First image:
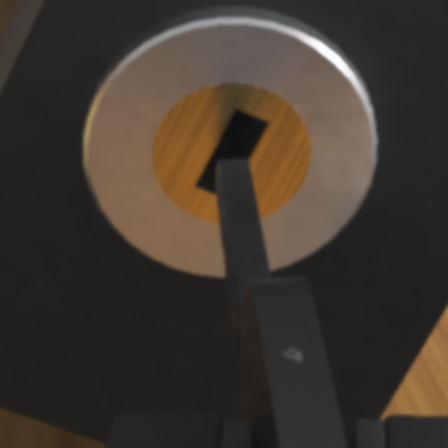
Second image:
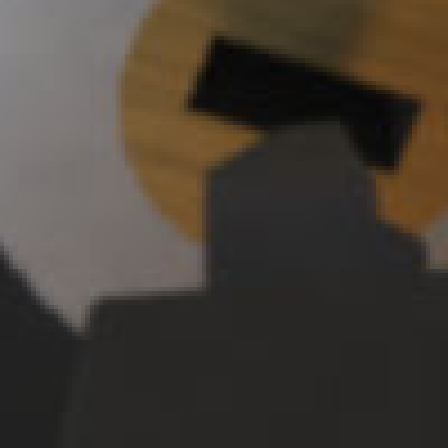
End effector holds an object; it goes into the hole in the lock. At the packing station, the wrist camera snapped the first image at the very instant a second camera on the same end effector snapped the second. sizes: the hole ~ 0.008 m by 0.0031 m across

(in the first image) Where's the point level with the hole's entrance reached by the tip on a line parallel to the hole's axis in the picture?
(229, 157)
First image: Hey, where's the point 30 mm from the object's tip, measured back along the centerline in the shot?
(271, 428)
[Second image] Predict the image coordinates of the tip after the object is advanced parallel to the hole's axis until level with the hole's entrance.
(312, 107)
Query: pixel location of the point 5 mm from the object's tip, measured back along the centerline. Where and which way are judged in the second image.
(316, 213)
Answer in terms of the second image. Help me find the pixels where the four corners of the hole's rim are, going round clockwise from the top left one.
(212, 32), (425, 100), (395, 175), (183, 109)
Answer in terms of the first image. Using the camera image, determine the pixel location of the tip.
(230, 179)
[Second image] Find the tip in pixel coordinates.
(312, 156)
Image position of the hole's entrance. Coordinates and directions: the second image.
(304, 104)
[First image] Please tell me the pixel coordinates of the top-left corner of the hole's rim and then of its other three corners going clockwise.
(235, 108), (269, 122), (227, 199), (194, 186)
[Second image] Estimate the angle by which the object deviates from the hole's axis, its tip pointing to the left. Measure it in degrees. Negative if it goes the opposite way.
2
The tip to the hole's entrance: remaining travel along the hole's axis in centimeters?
0.37 cm
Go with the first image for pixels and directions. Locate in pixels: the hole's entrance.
(231, 154)
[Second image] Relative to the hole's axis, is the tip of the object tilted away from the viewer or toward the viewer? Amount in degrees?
away, 5°
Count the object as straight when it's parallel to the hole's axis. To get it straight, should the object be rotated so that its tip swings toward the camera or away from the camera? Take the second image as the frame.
Toward the camera
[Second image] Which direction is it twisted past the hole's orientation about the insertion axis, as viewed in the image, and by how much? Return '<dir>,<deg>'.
counterclockwise,25
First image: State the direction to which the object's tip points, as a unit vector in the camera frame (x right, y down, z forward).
[-0.19, -0.38, 0.90]
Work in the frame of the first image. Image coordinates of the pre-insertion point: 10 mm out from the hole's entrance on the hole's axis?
(232, 215)
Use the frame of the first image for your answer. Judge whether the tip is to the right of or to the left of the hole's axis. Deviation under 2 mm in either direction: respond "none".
none
